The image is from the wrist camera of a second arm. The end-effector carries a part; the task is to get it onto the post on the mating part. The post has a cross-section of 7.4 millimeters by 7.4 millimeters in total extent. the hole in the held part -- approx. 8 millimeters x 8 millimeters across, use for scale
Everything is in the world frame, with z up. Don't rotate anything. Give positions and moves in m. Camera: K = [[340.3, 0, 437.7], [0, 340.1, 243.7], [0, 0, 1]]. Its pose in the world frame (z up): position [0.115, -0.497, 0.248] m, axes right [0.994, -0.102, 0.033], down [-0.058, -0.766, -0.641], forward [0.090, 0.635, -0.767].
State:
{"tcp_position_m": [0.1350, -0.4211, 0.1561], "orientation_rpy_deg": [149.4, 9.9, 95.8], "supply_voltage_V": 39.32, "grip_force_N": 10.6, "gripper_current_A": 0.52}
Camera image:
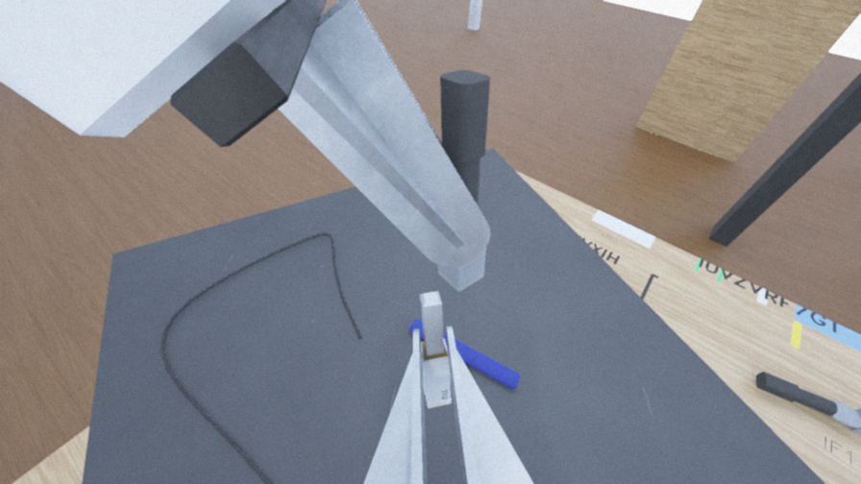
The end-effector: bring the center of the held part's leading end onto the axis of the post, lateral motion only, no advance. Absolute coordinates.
[0.1228, -0.4223, 0.1560]

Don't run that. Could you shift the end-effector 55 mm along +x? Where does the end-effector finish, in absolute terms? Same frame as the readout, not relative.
[0.1900, -0.4211, 0.1561]
